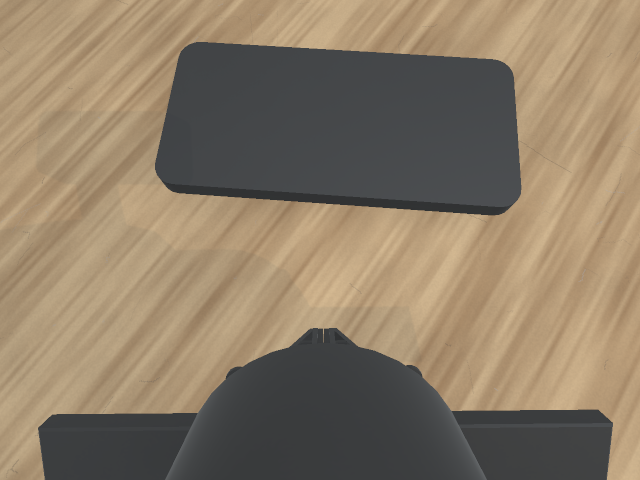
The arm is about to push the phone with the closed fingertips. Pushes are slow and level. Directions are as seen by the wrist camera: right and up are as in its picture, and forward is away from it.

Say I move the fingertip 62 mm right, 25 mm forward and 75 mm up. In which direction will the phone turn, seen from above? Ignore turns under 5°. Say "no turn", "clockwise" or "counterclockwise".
counterclockwise

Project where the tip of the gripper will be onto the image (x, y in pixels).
(474, 138)

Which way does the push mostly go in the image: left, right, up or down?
up

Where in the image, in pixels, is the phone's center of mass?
(339, 124)

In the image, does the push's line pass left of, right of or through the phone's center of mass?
Right of it
